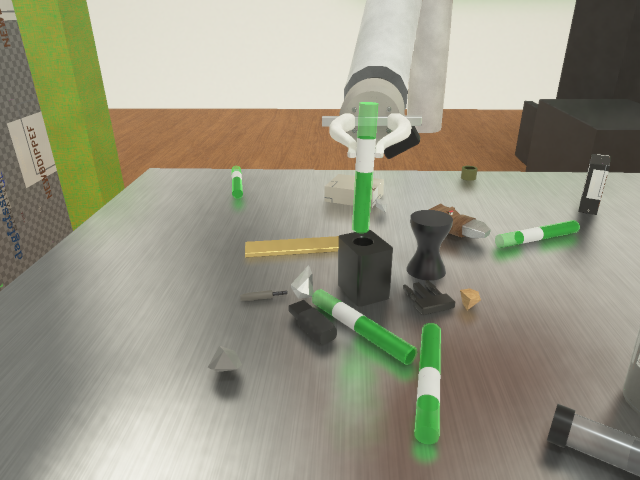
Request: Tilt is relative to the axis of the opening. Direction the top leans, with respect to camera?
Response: Away from the camera.
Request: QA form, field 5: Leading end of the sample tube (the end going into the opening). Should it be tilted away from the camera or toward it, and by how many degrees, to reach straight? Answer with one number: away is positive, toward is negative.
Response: 3°
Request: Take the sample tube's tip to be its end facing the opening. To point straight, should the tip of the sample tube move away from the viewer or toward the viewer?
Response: away
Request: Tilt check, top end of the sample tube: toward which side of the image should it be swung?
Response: Left
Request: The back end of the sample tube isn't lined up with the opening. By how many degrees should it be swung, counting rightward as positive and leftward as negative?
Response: -2°
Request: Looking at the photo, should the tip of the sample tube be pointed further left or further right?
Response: It should be pointed further right.
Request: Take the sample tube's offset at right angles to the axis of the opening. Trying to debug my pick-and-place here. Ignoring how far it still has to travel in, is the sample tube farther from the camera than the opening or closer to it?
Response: Closer
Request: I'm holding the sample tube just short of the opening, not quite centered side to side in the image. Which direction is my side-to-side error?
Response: Leftward.
